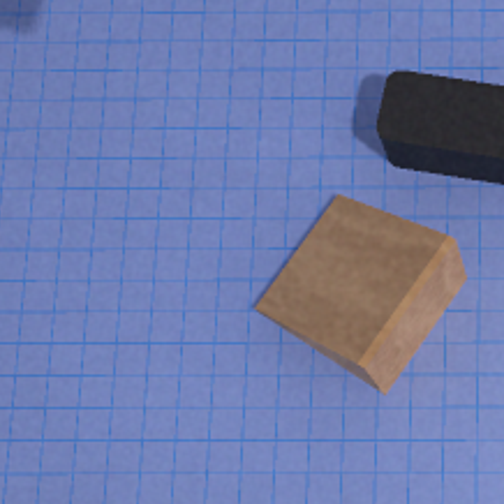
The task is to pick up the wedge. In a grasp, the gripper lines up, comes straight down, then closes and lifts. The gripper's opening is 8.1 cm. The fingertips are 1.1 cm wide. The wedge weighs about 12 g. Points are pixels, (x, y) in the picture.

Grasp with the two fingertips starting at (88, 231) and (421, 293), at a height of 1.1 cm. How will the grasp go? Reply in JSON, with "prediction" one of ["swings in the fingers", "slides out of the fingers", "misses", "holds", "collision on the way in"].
{"prediction": "collision on the way in"}
